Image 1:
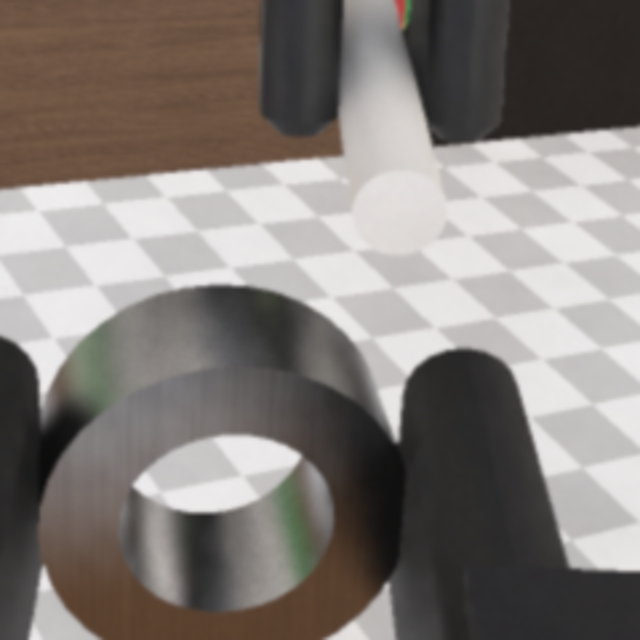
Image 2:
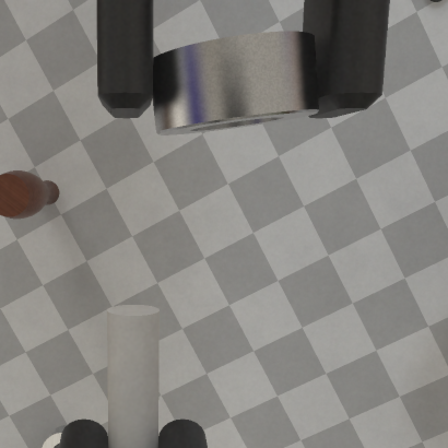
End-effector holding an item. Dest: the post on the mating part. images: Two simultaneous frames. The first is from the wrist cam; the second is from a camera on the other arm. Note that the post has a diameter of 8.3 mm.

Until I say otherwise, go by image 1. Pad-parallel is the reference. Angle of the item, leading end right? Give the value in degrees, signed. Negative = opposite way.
-7
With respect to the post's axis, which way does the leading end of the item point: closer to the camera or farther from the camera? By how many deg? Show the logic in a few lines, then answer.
If it were straight, the item would be seen about 35° from end-on
It's seen about 36° from end-on
Its back end leans 36 - 35 = 1° farther from the camera, so its leading end points closer to the camera
Final answer: Closer, 1 deg
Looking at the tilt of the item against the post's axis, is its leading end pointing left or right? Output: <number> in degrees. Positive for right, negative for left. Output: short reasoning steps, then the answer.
Leading end at [210, 431]
10 mm back along its center line: [225, 519]
If it were straight, that would be at [207, 519]
The difference has a component of 18.4 px right
At about 15.0 px/mm, that's 18.4 / 15.0 = 1.2 mm
Its back end leans asin(1.2 / 10) = 7° that way, so its leading end points left
Final answer: -7
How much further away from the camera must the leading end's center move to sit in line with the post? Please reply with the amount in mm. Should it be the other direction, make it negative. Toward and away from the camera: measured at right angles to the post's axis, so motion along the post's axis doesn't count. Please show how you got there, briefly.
Image 1: leading end at [210, 431], post at [399, 213]
Image 2: leading end at [236, 124], post at [133, 310]
Let g be the gap along the axis, d the offset away from image 1's camera, and s the offset to the right in image 1
s ≈ -16.2 mm
In image 1 it looks 13.0 mm out along the axis: 0.46 g + 0.88 d + 0.11 s = 13.0
In image 2 it looks 28.7 mm out along the axis: 0.98 g + 0.21 d - 0.02 s = 28.7
Solving: g = 28.6 mm, d = 1.9 mm
Final answer: -1.9
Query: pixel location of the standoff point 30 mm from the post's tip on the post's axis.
[437, 407]
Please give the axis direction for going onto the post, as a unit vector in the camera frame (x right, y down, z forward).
[0.03, -0.39, 0.92]
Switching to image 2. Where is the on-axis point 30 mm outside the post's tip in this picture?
[133, 113]
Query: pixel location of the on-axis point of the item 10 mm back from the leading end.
[230, 56]
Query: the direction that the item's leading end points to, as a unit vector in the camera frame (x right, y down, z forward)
[0.12, 0.97, 0.21]
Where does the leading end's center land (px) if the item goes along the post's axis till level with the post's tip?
[230, 305]
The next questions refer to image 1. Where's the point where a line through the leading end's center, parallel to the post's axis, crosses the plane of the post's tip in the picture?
[217, 243]
